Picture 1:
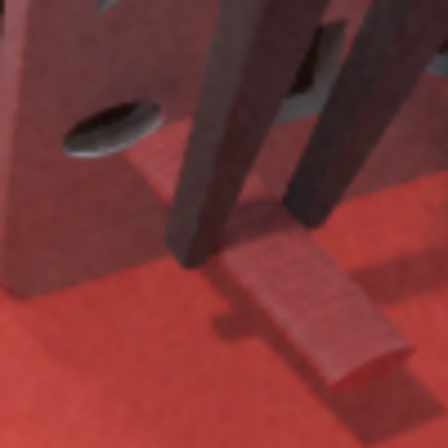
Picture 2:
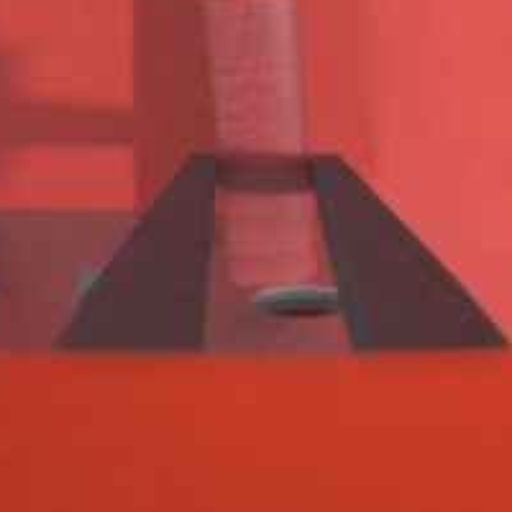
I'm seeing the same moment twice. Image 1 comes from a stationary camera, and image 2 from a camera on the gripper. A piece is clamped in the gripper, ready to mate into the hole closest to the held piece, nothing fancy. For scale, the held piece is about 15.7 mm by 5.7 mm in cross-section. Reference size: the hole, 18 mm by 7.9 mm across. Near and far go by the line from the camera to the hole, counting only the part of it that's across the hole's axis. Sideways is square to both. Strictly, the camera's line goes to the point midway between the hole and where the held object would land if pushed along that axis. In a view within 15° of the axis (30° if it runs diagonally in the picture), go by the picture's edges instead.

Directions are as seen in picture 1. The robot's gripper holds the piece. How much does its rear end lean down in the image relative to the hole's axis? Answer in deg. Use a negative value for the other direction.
4
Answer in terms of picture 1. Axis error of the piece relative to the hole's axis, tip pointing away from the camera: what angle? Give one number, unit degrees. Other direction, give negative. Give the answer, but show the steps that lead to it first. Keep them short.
Tip at (164, 138)
50 mm back along its center line: (370, 364)
If it were straight, that would be at (362, 324)
The difference has a component of 40.9 px farther from the camera
At about 4.1 px/mm, that's 40.9 / 4.1 = 10.0 mm
Its rear end leans asin(10.0 / 50) = 12° that way, so its tip points closer to the camera
Final answer: -12
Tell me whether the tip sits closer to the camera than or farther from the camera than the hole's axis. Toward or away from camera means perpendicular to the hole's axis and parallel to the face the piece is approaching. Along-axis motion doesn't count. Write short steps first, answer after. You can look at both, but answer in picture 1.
Picture 1: tip at (164, 138), hole at (114, 128)
Picture 2: tip at (272, 278), hole at (302, 301)
Let g be the gap along the axis, d the offset away from picture 1's camera, and s the offset downward in picture 1
s ≈ -4.2 mm
In picture 1 it looks 6.4 mm out along the axis: 0.75 g + 0.66 d = 6.4
In picture 2 it looks -5.5 mm across the axis (right is positive): -0.73 d + 0.69 s = -5.5
Solving: g = 5.4 mm, d = 3.6 mm
Final answer: Farther
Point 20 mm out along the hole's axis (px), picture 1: (188, 199)
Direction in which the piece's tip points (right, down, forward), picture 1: [-0.52, -0.69, 0.50]
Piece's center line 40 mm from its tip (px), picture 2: (255, 60)
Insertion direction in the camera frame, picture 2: [0.00, 0.84, 0.55]
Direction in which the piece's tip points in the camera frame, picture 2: [0.08, 0.92, 0.37]
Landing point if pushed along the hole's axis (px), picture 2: (272, 301)
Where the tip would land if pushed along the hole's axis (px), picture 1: (145, 119)
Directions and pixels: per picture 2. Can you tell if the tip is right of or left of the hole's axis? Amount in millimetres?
Left, 5.6 mm
